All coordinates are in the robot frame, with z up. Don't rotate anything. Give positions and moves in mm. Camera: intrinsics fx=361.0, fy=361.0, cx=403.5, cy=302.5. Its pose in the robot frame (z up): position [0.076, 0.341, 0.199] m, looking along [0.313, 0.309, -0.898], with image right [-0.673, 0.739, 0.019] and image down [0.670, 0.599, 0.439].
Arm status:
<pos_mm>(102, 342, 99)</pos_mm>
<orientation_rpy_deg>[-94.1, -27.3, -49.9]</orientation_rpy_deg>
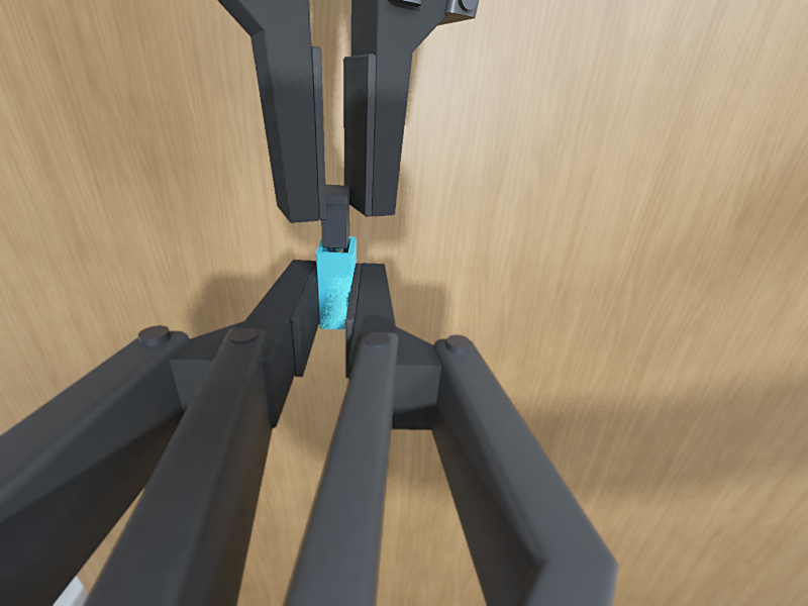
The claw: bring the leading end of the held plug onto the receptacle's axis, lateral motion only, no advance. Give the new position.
(102, 342, 100)

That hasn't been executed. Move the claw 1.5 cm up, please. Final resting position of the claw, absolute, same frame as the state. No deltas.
(102, 342, 114)
